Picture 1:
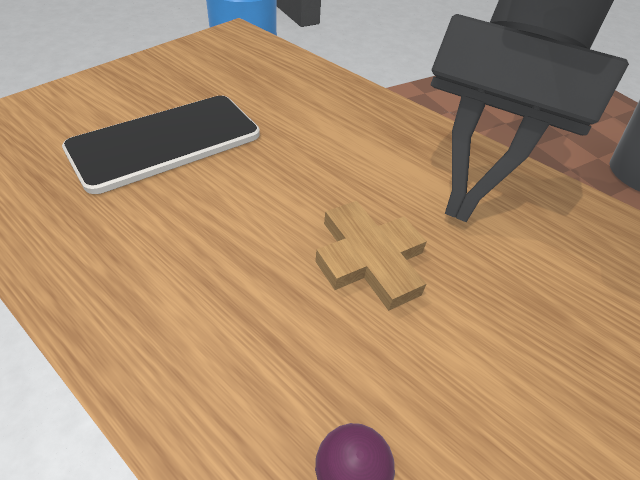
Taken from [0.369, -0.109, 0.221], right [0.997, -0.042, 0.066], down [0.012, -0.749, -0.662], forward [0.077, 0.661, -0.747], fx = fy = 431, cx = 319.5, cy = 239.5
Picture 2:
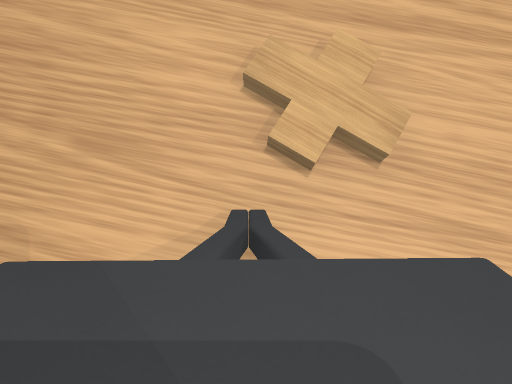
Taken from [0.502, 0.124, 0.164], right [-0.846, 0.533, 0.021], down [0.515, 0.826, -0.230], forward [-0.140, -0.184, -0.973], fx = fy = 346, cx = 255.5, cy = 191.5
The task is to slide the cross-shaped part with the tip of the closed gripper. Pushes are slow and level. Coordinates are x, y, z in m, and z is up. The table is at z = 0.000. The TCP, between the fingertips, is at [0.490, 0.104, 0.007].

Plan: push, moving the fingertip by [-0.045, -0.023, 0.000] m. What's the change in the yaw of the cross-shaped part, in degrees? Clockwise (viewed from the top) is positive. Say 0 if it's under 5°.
0

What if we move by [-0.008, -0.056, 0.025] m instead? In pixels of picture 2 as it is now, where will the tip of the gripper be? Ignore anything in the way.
[193, 89]
